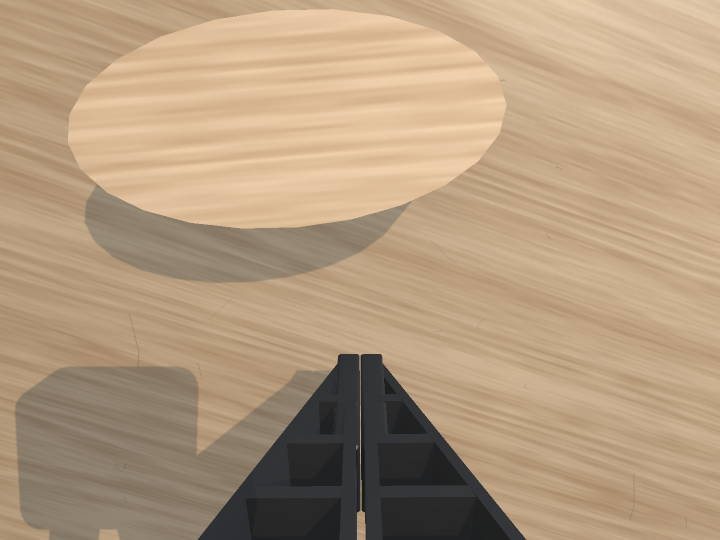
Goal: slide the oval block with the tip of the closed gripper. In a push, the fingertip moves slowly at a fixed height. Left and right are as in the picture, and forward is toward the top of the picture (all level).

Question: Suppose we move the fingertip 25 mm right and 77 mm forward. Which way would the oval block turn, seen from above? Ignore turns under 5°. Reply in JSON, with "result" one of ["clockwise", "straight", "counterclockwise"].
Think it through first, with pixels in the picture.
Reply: The push goes from (360, 383) to (475, 49).
In the picture, it goes mostly up.
The center of mass is at (296, 128). Projected to the push's height, it's at (291, 126).
The push's line passes right of the center of mass.
Pushing up, right of the center of mass, turns it counterclockwise.
Answer: {"result": "counterclockwise"}

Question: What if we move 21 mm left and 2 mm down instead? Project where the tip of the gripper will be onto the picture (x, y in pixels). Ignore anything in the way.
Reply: (275, 379)

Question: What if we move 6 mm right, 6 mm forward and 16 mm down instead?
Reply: (380, 336)
